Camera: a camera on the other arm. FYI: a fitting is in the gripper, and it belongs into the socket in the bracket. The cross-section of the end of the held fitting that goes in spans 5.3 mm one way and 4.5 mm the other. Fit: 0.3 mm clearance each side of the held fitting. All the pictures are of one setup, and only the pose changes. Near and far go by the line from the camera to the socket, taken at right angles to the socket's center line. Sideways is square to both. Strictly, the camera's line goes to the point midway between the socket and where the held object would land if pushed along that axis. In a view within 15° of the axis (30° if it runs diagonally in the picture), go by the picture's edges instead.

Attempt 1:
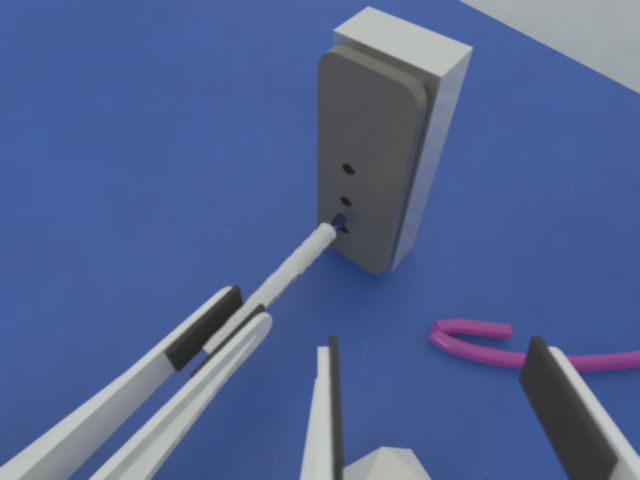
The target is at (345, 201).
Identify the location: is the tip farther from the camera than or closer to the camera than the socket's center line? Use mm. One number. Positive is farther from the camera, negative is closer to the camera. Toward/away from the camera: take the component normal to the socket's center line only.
-1.6
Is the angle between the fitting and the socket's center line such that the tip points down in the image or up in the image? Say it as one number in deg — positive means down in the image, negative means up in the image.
-1
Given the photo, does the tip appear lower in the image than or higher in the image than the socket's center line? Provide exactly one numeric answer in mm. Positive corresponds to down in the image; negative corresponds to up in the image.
3.4
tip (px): (341, 216)

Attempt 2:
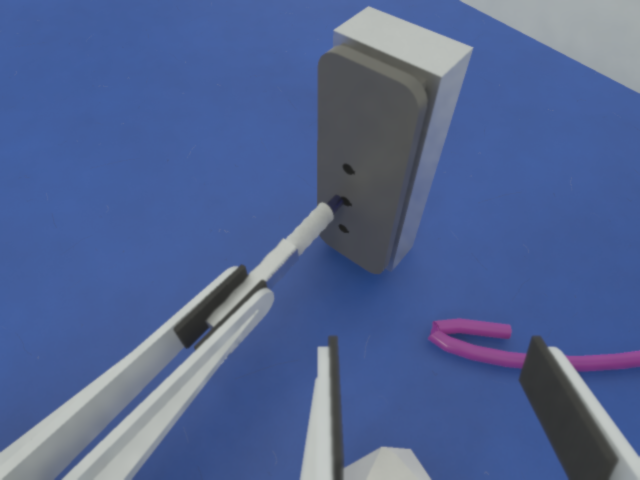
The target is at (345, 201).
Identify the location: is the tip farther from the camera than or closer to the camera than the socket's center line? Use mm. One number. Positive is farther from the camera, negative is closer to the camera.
1.9
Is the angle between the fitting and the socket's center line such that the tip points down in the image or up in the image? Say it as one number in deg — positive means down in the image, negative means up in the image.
-2
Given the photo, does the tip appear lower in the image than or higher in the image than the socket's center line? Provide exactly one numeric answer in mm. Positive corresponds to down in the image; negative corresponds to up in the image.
-2.7
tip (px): (338, 198)

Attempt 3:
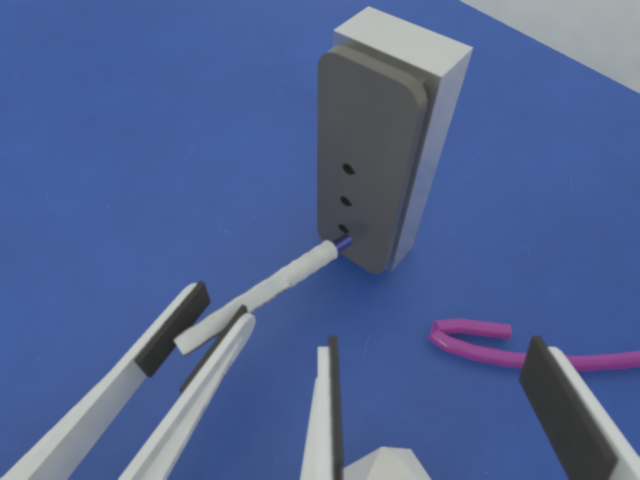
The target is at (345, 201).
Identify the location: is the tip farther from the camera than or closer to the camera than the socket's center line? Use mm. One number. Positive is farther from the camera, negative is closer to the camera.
-5.3
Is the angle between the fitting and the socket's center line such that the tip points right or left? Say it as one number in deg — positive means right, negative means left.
12
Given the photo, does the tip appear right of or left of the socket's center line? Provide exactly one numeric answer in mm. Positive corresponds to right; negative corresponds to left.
10.9
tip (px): (348, 238)

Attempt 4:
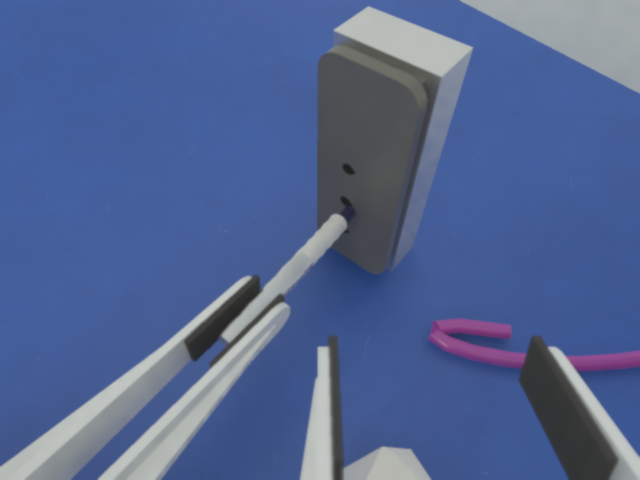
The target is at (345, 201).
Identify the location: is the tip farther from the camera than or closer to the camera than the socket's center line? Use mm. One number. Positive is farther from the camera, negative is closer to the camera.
-1.6
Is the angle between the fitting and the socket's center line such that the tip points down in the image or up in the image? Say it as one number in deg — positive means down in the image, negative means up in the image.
-2
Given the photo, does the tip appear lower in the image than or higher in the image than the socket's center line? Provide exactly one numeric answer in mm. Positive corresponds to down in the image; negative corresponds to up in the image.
3.9
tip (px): (350, 209)

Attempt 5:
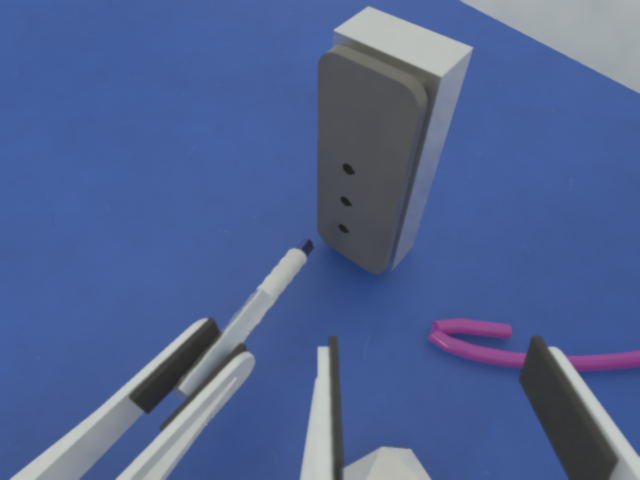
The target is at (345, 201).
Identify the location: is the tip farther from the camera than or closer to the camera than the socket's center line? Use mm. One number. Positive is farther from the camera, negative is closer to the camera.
3.4
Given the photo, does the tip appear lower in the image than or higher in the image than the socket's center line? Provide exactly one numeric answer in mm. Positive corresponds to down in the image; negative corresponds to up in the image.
1.3
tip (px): (308, 242)

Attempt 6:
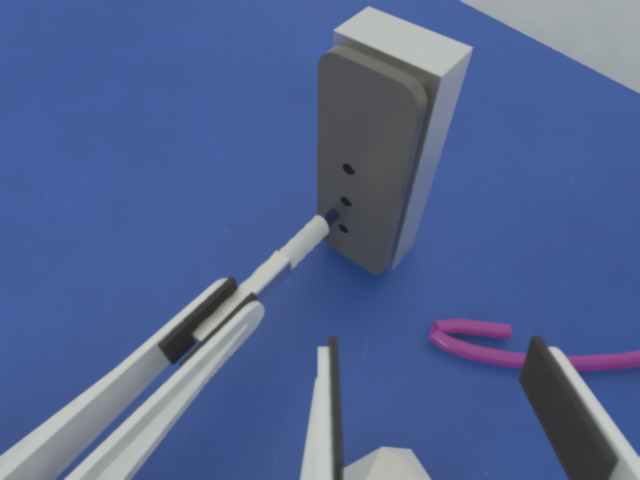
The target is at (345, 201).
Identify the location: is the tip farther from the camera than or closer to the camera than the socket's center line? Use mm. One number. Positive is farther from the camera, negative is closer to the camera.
0.0
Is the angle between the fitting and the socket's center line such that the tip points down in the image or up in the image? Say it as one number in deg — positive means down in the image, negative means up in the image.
0
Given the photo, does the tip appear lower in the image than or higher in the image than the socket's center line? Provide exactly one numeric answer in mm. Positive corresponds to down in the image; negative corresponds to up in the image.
0.0
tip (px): (334, 212)
